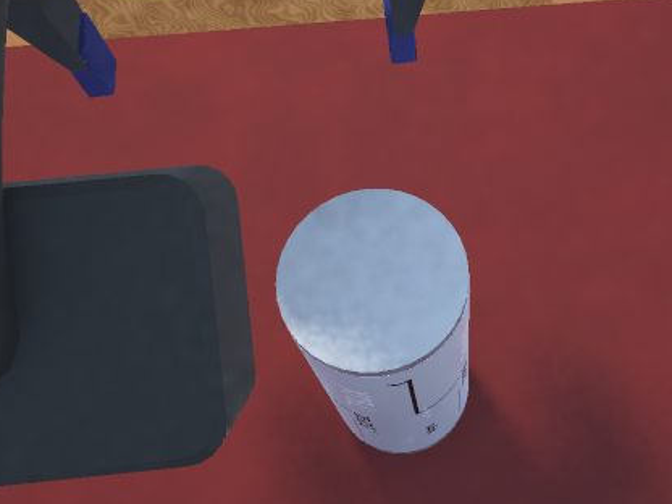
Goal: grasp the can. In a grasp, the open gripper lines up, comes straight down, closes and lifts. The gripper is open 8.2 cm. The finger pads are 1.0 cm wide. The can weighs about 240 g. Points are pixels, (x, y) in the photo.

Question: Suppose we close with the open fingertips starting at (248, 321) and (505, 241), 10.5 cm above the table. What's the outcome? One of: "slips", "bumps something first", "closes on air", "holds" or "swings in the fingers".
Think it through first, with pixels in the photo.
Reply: Way in: clear.
The fingers overlap it by 2.9 cm from their tips.
Width at the pads: 5.2 cm
Once gripped, the pads press on it about 10° from head-on.
Weight: about 240 g
Center of mass: (390, 341), 0.9 cm horizontally from the middle of where it's gripped
The pads can hold that.
Answer: holds
